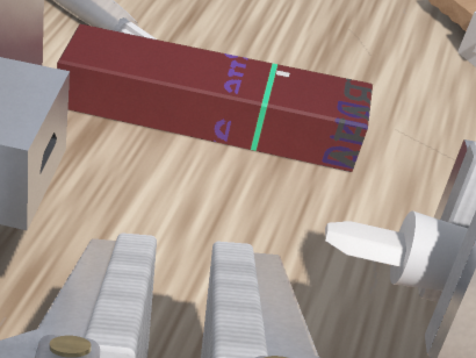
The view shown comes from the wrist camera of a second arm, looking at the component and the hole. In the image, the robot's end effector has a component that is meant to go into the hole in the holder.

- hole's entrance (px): [48, 150]
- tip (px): [326, 230]
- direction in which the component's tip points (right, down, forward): [-0.97, -0.23, 0.11]
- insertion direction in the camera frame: [-0.96, -0.23, 0.14]
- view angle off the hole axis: 77 degrees
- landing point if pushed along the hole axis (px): [39, 166]
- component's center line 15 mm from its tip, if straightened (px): [426, 252]
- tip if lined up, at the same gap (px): [328, 211]

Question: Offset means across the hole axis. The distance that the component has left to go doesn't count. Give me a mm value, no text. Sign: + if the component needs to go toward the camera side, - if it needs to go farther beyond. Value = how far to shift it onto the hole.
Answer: -4.4

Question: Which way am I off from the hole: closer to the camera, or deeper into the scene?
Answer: Closer to the camera.

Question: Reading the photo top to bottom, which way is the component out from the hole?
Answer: Toward the bottom

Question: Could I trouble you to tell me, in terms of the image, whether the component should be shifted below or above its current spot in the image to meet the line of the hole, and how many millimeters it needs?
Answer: Above, 2.9 mm

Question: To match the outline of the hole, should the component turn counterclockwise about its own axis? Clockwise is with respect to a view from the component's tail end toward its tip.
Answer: yes

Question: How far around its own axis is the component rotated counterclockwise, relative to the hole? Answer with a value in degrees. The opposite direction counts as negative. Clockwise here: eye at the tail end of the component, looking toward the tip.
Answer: -14
